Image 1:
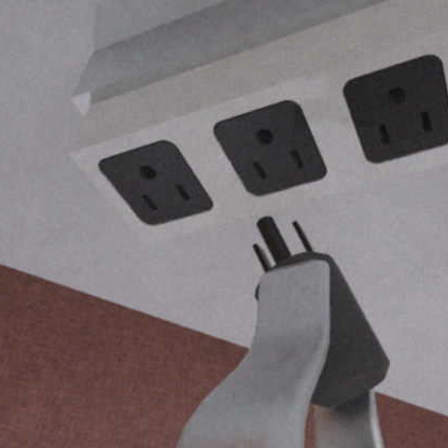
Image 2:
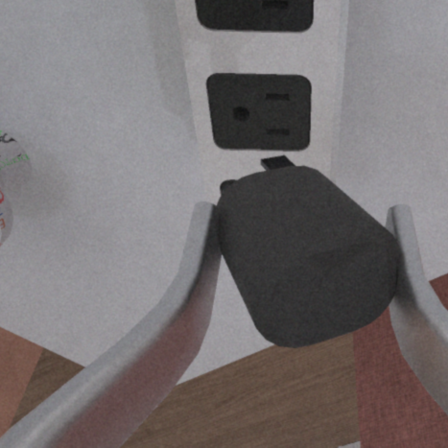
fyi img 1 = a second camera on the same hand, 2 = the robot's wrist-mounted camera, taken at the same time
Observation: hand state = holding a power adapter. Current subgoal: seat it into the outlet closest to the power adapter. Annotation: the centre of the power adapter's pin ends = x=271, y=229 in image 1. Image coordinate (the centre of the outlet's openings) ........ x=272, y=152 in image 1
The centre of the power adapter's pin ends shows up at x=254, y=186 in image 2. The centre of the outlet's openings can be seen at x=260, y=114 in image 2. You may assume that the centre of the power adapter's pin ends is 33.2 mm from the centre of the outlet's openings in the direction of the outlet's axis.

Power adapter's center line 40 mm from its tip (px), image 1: x=335, y=355
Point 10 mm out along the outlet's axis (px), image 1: x=270, y=173
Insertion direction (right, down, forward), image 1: [0.00, -0.79, 0.61]
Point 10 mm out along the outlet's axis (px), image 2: x=257, y=134
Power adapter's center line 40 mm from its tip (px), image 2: x=314, y=265
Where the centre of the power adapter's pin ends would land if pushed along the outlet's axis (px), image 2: x=263, y=111
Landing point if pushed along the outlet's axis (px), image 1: x=277, y=153
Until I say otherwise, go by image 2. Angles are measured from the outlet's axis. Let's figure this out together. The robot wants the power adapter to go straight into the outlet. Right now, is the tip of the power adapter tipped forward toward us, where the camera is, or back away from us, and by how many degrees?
Back away from us, 23 degrees.
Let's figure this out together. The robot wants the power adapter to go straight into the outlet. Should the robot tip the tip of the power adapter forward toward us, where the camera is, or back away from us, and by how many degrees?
Forward toward us, 23 degrees.
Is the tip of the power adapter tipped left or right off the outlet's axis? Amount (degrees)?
Left, 18°
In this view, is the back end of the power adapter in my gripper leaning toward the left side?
No
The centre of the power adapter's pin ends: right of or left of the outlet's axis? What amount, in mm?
Right, 0.9 mm
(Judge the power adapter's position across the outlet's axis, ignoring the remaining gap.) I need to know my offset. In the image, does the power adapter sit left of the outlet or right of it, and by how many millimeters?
Right of it, 0.9 mm
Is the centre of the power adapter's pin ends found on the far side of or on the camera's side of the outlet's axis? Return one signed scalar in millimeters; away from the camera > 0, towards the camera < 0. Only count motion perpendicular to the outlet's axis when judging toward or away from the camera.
-1.4
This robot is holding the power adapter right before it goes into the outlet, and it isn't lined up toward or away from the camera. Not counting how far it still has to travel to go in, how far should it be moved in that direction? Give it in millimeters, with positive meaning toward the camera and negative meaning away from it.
-1.4 mm
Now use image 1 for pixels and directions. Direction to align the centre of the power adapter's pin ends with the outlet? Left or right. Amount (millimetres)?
Left, 1.6 mm
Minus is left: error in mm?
1.6 mm
